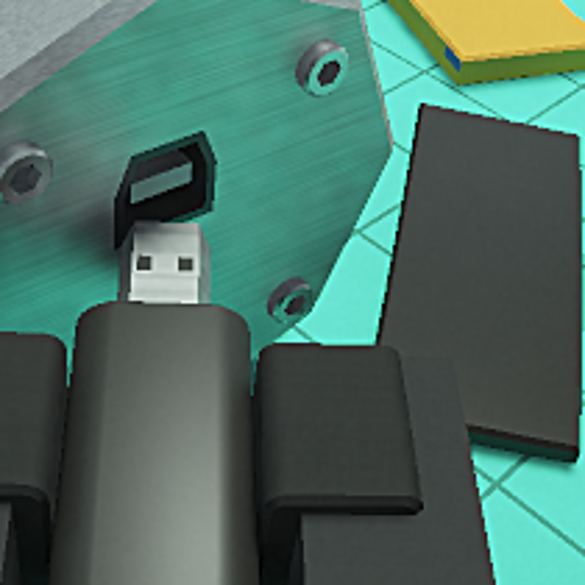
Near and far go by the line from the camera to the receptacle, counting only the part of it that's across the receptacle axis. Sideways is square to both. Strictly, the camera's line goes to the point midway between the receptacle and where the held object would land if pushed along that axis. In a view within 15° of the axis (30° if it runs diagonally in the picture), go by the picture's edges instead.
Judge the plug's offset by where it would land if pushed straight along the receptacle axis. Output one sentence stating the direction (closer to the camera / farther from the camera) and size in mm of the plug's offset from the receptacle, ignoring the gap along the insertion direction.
The plug is 3.7 mm farther from the camera.
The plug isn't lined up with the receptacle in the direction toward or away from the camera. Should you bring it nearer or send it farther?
Nearer
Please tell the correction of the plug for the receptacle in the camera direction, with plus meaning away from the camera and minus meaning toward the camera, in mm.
-3.7 mm
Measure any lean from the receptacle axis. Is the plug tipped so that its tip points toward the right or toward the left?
Its tip points toward the right.
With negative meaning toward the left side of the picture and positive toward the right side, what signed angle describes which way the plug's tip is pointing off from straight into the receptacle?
+27°
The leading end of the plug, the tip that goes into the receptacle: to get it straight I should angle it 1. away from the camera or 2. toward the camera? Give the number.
2
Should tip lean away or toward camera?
toward
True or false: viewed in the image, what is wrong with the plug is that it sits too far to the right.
False
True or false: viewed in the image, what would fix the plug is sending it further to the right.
True
